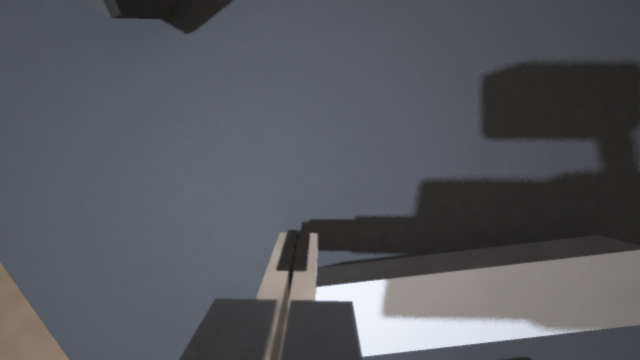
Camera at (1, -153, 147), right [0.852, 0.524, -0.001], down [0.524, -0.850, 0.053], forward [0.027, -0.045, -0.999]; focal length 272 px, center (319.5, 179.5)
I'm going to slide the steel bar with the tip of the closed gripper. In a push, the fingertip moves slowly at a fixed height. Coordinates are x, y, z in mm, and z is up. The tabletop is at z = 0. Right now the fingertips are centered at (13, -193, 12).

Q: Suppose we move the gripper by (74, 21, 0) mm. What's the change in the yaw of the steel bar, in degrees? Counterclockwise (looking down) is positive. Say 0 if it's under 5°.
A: 16
